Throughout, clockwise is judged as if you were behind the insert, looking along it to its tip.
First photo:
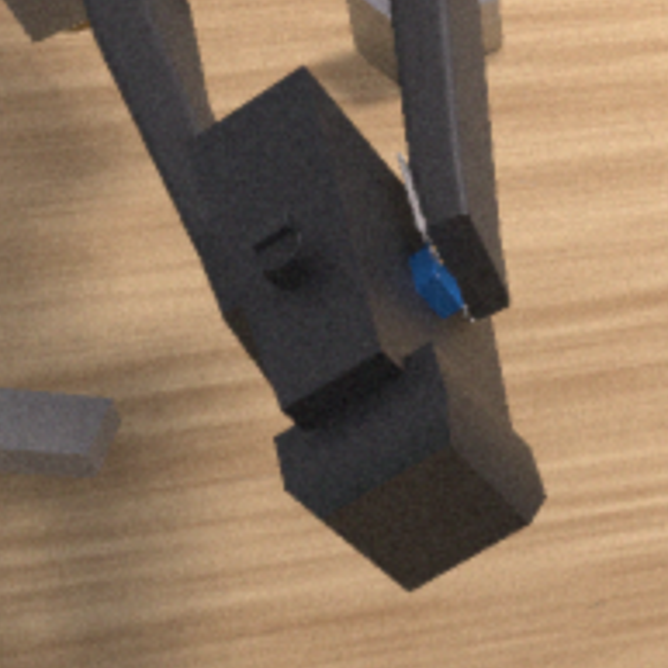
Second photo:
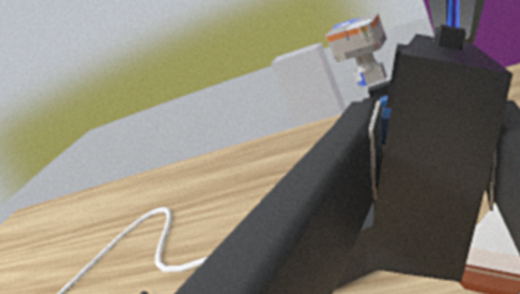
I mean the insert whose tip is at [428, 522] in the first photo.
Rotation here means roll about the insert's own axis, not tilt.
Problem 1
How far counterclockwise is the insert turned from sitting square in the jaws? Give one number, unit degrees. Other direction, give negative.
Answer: -11.0
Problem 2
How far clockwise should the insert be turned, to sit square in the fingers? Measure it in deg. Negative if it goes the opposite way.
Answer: -11.0
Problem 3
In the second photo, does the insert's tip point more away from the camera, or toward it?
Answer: away
